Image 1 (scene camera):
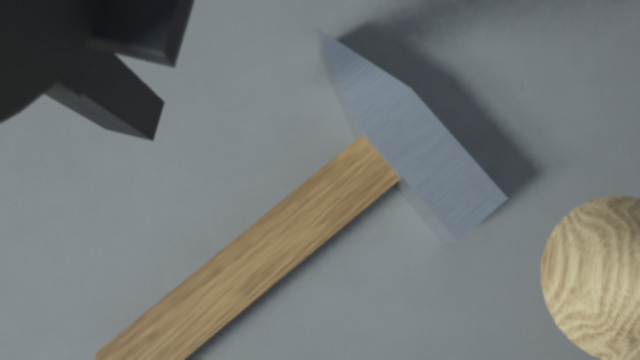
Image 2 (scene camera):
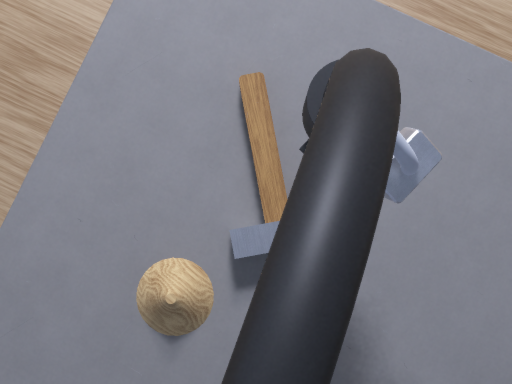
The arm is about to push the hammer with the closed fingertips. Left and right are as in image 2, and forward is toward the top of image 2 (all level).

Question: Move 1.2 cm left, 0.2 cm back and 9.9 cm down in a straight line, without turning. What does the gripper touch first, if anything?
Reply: The table
